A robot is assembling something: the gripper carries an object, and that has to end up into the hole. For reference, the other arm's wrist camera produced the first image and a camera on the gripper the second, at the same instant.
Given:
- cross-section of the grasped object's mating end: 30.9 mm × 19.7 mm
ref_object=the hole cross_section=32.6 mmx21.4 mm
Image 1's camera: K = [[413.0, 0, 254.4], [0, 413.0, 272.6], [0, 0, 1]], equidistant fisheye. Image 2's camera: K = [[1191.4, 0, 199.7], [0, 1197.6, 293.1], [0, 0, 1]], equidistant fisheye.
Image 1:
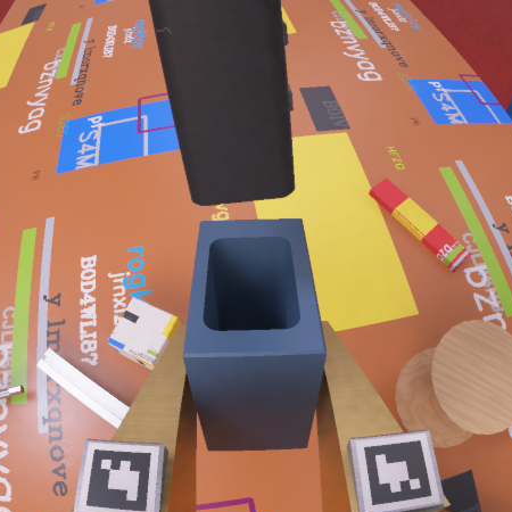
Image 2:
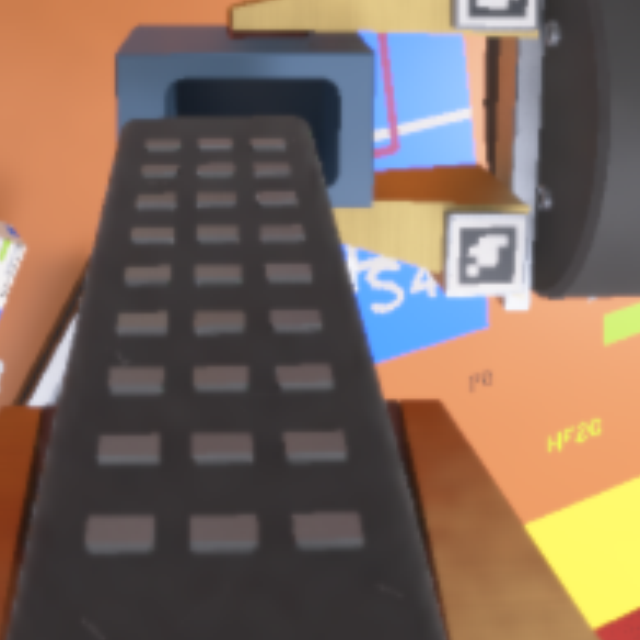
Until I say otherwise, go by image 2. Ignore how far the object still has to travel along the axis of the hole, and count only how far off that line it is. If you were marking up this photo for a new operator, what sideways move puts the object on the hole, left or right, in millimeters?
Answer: Right, 6.6 mm
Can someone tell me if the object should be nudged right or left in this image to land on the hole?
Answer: It should be nudged right.
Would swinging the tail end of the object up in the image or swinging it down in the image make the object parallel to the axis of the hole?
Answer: Up
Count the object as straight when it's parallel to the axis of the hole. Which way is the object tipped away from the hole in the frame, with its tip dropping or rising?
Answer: rising
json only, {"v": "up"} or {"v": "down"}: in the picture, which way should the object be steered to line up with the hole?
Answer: {"v": "up"}
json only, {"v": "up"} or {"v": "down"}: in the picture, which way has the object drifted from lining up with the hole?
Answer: {"v": "down"}
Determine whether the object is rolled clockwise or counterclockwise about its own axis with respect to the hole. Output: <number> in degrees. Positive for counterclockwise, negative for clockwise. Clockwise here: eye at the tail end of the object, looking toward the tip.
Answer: 0
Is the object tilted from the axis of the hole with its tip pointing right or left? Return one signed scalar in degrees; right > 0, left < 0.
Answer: -1
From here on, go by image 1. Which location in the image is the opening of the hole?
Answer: (250, 278)
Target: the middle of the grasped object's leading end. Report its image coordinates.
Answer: (243, 164)
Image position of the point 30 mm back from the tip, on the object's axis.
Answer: (223, 26)
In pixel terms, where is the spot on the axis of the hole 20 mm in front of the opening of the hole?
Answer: (248, 207)
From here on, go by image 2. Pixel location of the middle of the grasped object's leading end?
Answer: (215, 173)
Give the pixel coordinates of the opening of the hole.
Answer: (252, 134)
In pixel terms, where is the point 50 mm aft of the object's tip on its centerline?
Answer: (218, 301)
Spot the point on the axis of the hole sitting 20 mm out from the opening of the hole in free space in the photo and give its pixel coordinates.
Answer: (254, 158)
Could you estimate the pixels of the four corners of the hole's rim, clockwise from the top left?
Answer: (163, 78), (341, 77), (339, 190), (166, 191)
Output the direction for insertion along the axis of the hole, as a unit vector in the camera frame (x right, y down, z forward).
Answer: [0.03, -0.33, 0.94]
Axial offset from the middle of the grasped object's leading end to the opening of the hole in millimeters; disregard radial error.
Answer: 26.8 mm
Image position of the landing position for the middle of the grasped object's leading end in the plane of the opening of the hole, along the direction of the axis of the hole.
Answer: (217, 139)
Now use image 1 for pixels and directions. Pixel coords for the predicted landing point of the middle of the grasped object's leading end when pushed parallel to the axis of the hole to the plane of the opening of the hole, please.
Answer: (246, 260)
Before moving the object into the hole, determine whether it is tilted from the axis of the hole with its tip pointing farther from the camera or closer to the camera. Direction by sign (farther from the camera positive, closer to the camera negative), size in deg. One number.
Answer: 1
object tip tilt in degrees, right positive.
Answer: 5
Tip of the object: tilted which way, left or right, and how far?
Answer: 5° to the right
